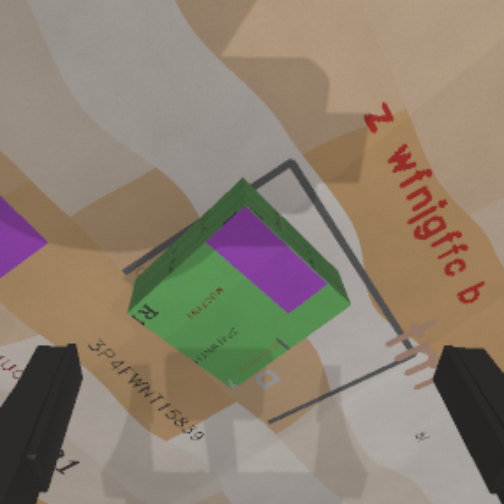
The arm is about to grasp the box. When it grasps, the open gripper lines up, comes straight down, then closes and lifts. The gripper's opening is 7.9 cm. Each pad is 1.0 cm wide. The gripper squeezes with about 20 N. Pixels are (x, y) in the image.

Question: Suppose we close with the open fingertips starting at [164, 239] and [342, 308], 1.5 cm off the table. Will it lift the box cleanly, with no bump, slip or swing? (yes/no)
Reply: yes
